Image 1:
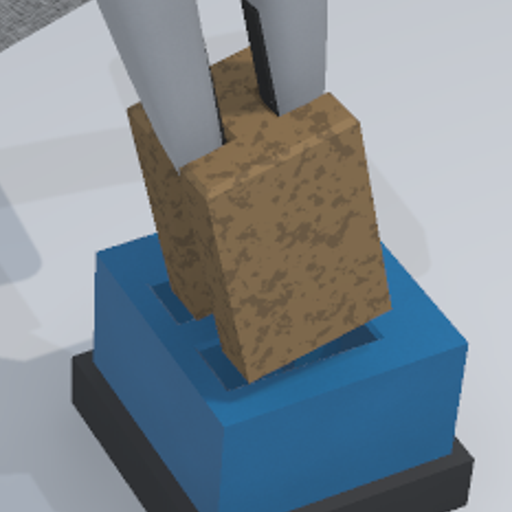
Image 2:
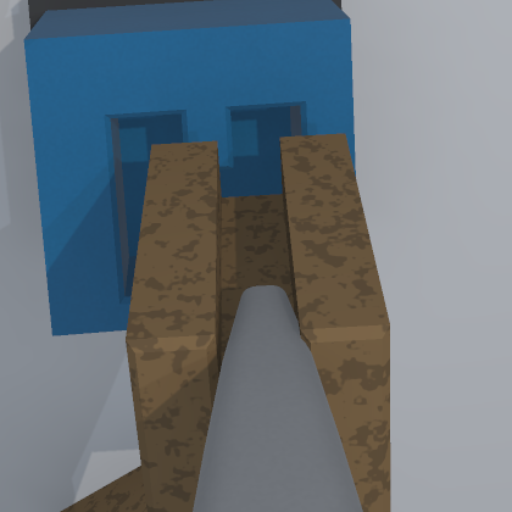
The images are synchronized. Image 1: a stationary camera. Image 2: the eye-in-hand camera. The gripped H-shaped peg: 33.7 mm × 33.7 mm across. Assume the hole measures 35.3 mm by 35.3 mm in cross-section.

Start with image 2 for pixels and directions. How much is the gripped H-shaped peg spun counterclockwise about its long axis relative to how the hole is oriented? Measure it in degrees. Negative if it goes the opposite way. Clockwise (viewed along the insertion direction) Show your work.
Across its tip, its midline runs from (167, 223) to (339, 213)
Matched to the hole, that would run from (167, 222) to (339, 213)
So it's rolled about 1° counterclockwise
Final answer: +1
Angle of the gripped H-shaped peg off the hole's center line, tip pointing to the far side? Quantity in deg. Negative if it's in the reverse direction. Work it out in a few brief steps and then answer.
Tip at (253, 218)
10 mm back along its center line: (255, 249)
If it were straight, that would be at (257, 238)
The difference has a component of 10.9 px to the far side
At about 5.49 px/mm, that's 10.9 / 5.49 = 2.0 mm
Its tail end leans asin(2.0 / 10) = 12° that way, so its tip points to the near side
Final answer: -12
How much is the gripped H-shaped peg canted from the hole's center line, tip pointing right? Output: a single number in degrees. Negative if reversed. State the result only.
+4
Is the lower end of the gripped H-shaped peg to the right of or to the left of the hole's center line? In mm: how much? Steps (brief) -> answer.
Tip at (253, 218), hole at (211, 204)
Gap along the axis ≈ 8.0 mm
Pushed straight in, it lands at (250, 203)
Its miss has a component of 38.2 px right
Scale that way ≈ 5.32 px/mm
Offset = 38.2 / 5.32 = 7.2 mm
Final answer: 7.2 mm right
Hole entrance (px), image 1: (263, 309)
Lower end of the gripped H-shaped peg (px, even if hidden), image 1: (280, 303)
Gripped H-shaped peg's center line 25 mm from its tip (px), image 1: (262, 218)
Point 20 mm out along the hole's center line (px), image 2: (215, 244)
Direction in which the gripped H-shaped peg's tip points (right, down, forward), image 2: [-0.02, -0.39, 0.92]
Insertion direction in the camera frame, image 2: [-0.07, -0.19, 0.98]
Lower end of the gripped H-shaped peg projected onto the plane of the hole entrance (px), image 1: (278, 331)
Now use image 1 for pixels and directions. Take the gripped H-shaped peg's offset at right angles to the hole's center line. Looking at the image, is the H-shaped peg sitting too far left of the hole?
No
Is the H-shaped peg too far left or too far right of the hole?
right
